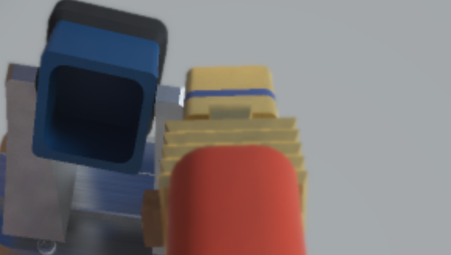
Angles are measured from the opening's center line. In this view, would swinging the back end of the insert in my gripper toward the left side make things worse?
Yes

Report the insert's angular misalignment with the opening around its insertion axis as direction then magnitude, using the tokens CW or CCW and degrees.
CCW 15

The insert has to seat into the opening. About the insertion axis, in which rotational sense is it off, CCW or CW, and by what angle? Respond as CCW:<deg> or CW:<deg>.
CCW:15

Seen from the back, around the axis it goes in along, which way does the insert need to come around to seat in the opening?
Clockwise

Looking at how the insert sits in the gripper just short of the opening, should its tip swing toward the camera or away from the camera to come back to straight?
Its tip should swing 2° away from the camera.

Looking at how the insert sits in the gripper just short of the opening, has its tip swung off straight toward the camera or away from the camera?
Its tip has swung 2° toward the camera.

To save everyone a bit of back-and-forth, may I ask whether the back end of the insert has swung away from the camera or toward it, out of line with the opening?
Away

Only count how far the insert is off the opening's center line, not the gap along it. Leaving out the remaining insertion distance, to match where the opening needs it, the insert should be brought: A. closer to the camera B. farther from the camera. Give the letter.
B

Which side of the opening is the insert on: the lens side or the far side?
the lens side

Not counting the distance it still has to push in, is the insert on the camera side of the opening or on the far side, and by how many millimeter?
On the camera side, 4.8 mm.

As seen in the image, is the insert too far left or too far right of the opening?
Too far right

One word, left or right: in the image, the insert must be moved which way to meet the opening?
left
